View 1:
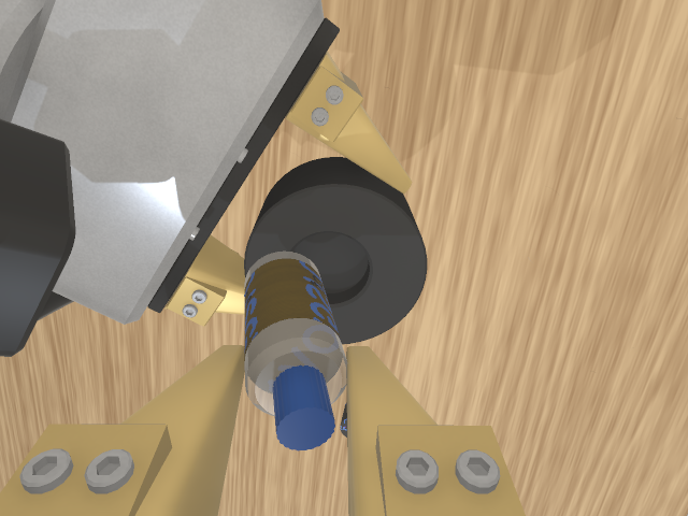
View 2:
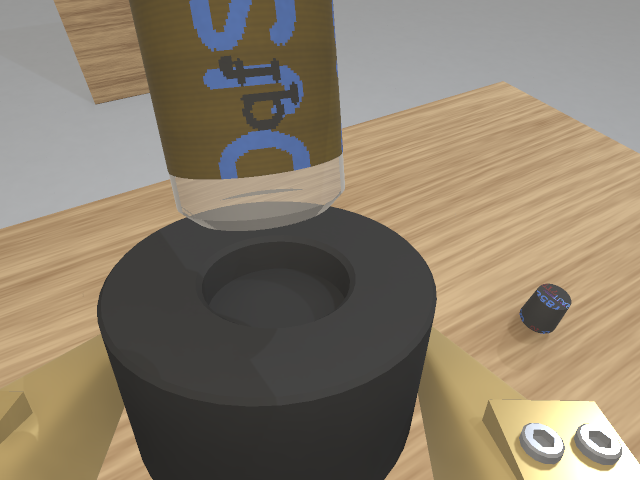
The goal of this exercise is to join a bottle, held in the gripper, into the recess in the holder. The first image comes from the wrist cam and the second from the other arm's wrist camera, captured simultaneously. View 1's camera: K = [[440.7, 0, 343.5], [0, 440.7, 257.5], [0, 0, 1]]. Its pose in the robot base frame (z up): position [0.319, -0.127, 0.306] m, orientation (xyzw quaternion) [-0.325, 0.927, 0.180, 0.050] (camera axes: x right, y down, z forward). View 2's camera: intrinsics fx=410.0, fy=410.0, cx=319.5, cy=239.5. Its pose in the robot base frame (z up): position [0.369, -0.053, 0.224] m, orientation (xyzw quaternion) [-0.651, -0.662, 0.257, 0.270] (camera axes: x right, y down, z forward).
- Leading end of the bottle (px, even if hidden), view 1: [282, 282]
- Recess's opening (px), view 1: [328, 271]
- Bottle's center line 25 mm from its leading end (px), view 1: [290, 329]
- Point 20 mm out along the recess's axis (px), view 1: [327, 301]
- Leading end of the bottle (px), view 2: [264, 206]
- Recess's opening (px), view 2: [276, 274]
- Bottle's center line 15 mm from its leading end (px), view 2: [248, 94]
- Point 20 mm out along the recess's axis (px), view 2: [273, 182]
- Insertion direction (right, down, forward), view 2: [-0.02, 0.86, 0.50]
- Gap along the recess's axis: 2.31 cm
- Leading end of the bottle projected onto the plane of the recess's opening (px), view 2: [270, 330]
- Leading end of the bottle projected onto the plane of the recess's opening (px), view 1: [289, 248]
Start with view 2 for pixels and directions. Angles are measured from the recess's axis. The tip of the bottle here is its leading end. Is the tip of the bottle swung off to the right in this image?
Yes.
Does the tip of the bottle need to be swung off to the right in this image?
No.
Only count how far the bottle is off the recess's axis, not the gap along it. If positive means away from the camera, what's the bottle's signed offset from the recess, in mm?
-16.5 mm
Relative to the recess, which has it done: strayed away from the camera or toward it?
toward
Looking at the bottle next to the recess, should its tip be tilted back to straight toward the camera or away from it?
Its tip should be tilted back away from the camera.
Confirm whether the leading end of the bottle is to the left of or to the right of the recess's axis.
Left
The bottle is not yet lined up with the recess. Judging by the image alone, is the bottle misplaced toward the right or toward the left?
Toward the left
